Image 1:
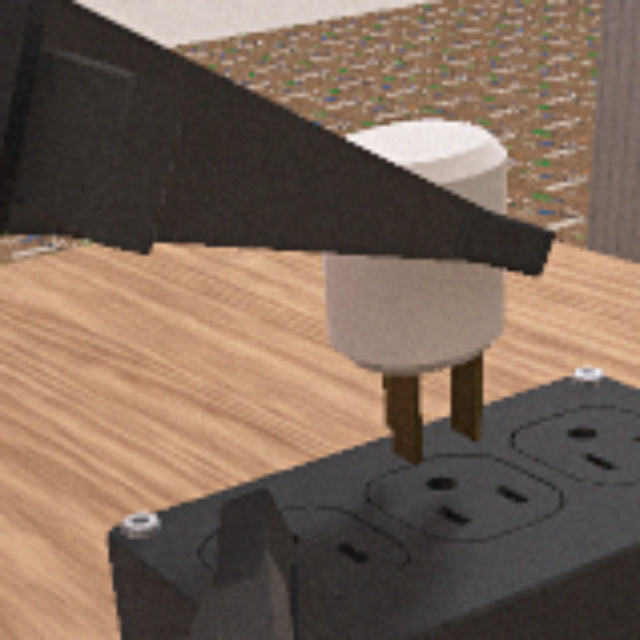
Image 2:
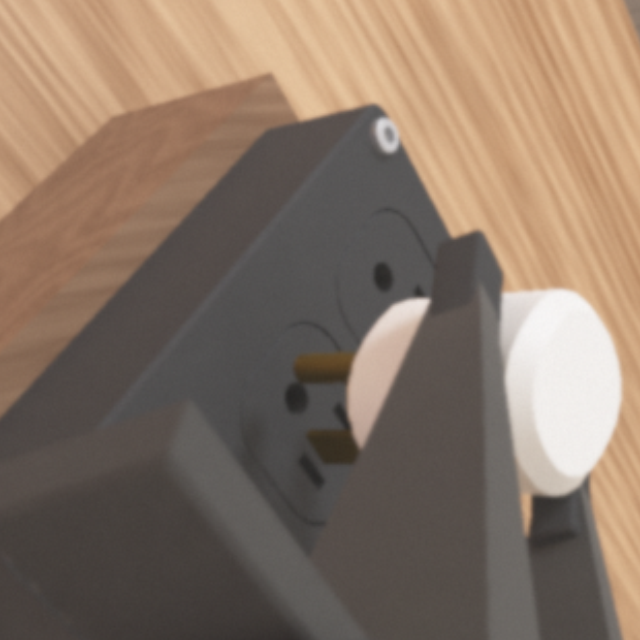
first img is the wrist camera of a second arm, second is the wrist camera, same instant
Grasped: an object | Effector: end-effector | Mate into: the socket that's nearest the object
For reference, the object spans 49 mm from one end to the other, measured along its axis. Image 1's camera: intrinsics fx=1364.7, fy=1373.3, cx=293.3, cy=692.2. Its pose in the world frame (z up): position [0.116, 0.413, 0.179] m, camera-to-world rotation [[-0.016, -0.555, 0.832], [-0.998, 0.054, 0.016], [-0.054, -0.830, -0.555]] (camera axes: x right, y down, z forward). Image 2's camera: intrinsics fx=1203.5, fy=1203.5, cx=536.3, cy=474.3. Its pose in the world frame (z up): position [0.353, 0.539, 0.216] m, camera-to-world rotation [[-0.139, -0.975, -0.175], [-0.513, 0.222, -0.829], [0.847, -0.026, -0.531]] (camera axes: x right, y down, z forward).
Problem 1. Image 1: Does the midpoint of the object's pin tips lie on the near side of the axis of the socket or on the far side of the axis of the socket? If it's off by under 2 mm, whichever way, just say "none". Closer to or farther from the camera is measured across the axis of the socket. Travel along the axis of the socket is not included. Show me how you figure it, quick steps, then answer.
Image 1: tip at (419, 437), socket at (463, 495)
Image 2: tip at (319, 396), socket at (314, 424)
Let g be the gap along the axis, d the offset away from image 1's camera, and s the offset to the right in image 1
s ≈ -7.6 mm
In image 1 it looks 9.8 mm out along the axis: 0.9 g + 0.43 d + 0.01 s = 9.8
In image 2 it looks -4.4 mm across the axis (down is positive): -1.0 d - 0.04 s = -4.4
Solving: g = 8.7 mm, d = 4.7 mm
So: Far side
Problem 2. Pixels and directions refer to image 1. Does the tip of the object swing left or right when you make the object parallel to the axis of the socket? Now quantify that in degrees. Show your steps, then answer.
Tip at (419, 437)
30 mm back along its center line: (414, 265)
If it were straight, that would be at (418, 262)
The difference has a component of 4.0 px left
At about 6.28 px/mm, that's 4.0 / 6.28 = 0.6 mm
Its rear end leans asin(0.6 / 30) = 1° that way, so its tip points right
So: Left, 1°
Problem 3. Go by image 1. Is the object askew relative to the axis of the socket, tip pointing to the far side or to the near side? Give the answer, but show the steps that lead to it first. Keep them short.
Tip at (419, 437)
30 mm back along its center line: (414, 265)
If it were straight, that would be at (418, 262)
The difference has a component of 2.7 px to the near side
At about 1.89 px/mm, that's 2.7 / 1.89 = 1.4 mm
Its rear end leans asin(1.4 / 30) = 3° that way, so its tip points to the far side
So: Far side
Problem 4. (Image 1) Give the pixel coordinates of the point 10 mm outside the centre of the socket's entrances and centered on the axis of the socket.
(463, 440)
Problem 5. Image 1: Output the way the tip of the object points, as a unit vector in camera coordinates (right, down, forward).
[0.08, 0.80, 0.59]
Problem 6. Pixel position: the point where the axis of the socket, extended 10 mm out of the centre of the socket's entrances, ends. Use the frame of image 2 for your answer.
(359, 421)
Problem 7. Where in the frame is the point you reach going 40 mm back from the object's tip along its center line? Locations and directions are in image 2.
(526, 393)
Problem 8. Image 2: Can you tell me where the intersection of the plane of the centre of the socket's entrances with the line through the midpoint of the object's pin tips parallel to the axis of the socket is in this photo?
(280, 399)
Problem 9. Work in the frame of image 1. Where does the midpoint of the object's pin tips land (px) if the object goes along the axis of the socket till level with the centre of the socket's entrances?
(419, 483)
